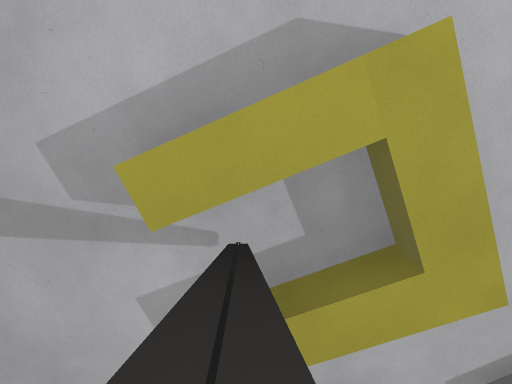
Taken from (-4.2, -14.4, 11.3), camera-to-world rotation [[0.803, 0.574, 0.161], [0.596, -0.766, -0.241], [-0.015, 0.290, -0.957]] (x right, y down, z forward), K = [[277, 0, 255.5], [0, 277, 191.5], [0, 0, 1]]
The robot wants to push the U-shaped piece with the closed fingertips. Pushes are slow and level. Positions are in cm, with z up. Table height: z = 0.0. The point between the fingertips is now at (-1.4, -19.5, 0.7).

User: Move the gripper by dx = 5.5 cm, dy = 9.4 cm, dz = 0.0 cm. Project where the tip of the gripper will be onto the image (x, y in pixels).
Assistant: (500, 151)

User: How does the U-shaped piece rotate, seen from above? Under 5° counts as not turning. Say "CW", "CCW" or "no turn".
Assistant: no turn

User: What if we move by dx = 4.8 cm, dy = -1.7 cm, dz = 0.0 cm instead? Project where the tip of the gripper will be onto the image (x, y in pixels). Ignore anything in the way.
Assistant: (300, 330)

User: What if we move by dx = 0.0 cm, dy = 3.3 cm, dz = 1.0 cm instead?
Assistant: (289, 199)

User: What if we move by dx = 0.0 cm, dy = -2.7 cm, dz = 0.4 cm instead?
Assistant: (202, 298)
